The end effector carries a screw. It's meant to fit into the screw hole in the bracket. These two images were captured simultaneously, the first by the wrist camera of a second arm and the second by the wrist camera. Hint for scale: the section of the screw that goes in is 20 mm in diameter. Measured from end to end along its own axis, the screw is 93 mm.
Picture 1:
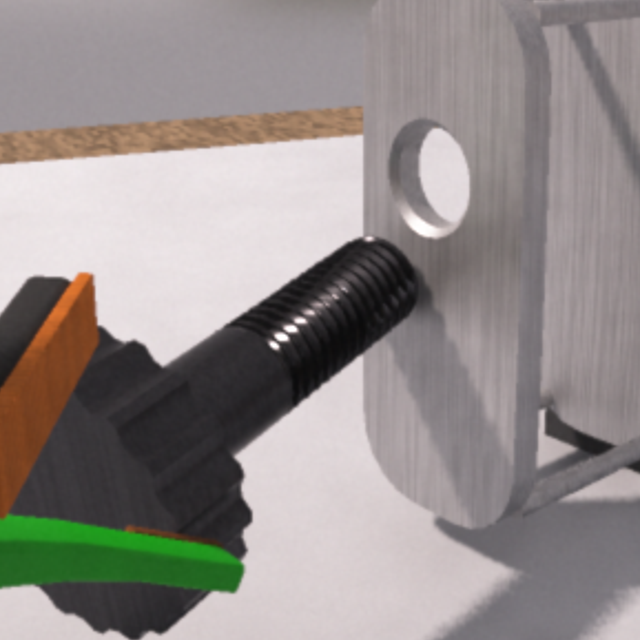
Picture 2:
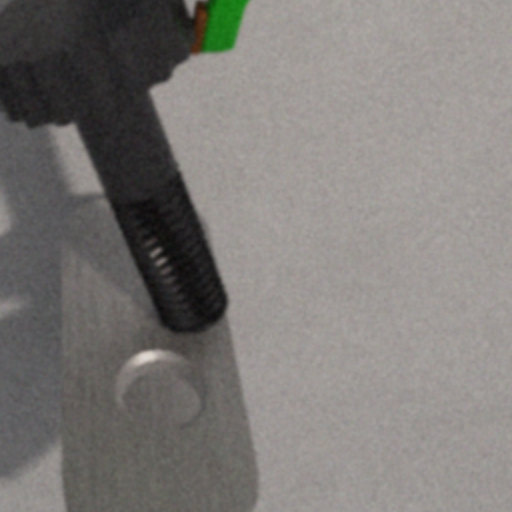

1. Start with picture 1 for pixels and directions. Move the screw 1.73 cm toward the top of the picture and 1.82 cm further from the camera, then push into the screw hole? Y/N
No. That move goes the wrong way. Tilt the screw's back end 13° toward the top of the picture and 15° further from the camera, pivoting on its tip. Shift the screw 1.73 cm toward the top of the picture and 1.82 cm nearer to the camera. Then slide it straight in.
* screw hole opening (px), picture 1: (427, 178)
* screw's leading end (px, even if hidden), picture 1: (379, 278)
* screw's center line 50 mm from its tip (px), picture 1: (232, 386)
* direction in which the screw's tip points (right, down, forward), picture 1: [0.50, -0.25, 0.83]
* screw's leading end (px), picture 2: (194, 309)
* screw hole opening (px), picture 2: (161, 389)
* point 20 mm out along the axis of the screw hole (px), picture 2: (164, 338)
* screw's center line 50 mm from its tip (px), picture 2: (134, 163)
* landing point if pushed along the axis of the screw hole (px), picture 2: (193, 317)
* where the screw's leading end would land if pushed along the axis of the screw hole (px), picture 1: (391, 275)
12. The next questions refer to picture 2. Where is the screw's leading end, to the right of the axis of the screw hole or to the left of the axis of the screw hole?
right
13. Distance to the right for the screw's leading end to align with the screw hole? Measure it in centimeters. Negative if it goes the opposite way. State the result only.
-0.71
